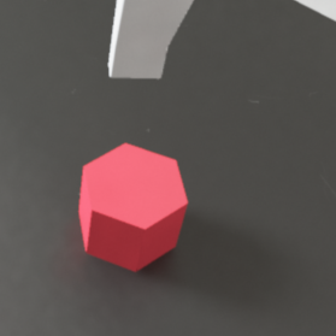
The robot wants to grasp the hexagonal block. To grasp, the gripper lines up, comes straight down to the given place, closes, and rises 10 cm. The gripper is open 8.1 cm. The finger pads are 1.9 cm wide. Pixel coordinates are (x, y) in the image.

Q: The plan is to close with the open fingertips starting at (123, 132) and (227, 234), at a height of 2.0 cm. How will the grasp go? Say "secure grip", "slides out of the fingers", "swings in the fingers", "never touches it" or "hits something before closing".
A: slides out of the fingers
